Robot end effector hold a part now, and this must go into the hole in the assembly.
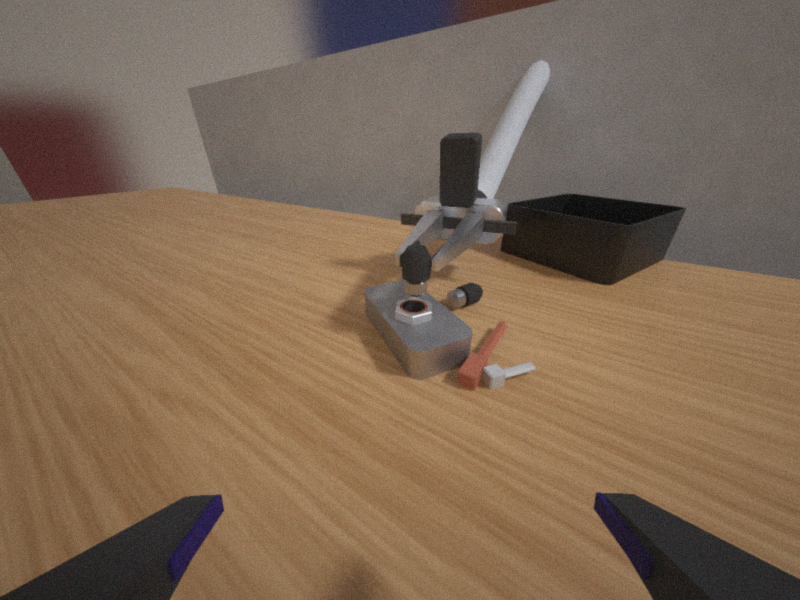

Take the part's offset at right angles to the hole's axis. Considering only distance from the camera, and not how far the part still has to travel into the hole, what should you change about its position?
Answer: Move it closer to the camera

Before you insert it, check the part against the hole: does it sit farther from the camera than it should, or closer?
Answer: Farther

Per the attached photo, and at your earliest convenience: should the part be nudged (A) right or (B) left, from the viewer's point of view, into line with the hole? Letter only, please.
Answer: B

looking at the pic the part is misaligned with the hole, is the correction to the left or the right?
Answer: to the left
